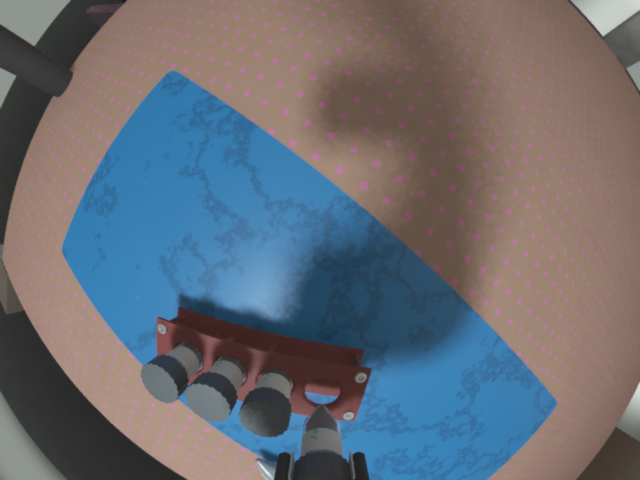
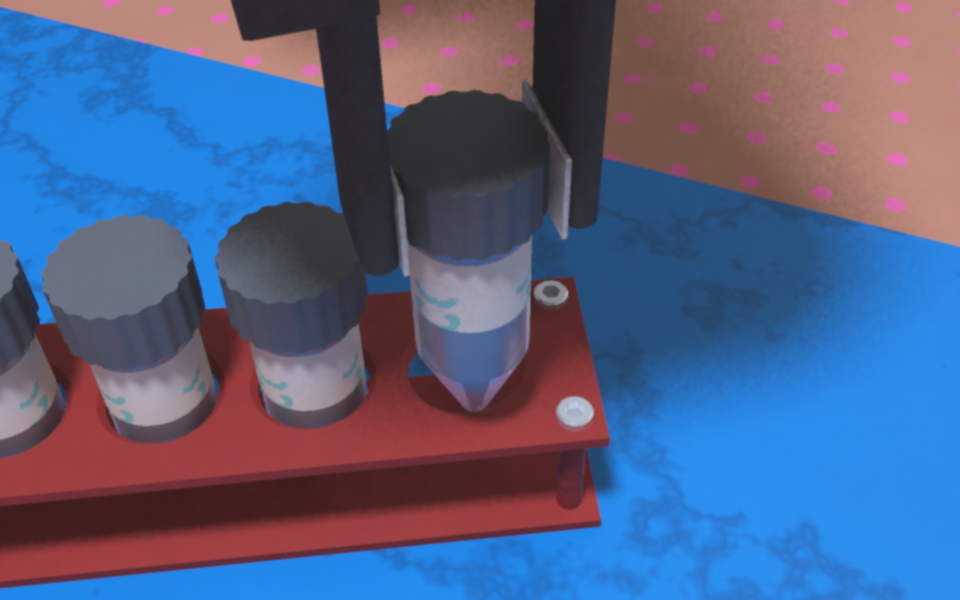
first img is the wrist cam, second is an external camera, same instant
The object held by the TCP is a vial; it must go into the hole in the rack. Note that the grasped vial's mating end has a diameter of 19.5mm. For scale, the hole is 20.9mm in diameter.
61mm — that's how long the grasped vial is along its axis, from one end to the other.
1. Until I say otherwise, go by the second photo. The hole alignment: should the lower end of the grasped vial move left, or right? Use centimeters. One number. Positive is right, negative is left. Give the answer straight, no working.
-0.19
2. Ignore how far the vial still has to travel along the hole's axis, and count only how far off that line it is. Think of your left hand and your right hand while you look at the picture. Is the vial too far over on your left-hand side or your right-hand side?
It's too far over on the right-hand side.
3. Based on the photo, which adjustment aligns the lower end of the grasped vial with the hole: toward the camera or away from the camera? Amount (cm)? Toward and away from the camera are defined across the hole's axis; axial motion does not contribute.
away, 0.98 cm
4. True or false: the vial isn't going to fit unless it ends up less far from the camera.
False
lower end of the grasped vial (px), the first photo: (321, 407)
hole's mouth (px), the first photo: (322, 393)
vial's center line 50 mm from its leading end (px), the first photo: (321, 470)
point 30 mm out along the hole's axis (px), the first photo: (322, 425)
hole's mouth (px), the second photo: (462, 365)
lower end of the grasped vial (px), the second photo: (474, 400)
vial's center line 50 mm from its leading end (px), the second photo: (467, 196)
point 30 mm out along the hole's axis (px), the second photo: (457, 252)
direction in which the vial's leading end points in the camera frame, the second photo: [0.01, 0.68, 0.73]
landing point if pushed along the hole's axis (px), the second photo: (474, 405)
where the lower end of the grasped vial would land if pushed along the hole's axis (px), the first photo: (321, 405)
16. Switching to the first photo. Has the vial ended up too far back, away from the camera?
Yes
